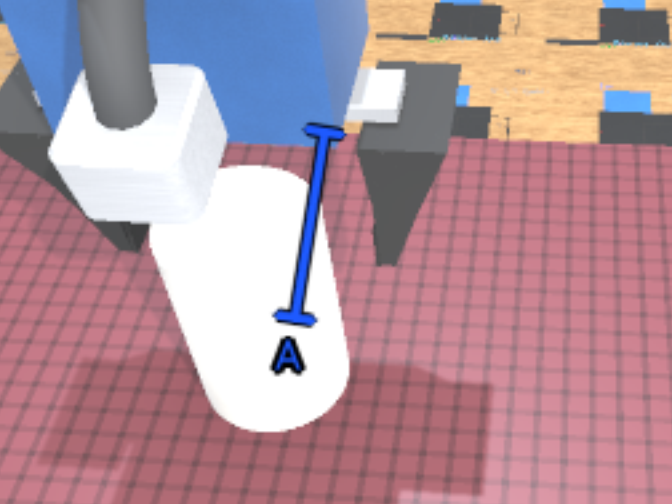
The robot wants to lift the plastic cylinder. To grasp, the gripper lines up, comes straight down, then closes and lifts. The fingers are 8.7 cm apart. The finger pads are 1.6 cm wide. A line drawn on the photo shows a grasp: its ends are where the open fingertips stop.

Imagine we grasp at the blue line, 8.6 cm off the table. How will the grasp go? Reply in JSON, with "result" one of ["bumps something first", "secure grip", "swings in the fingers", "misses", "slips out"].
{"result": "misses"}
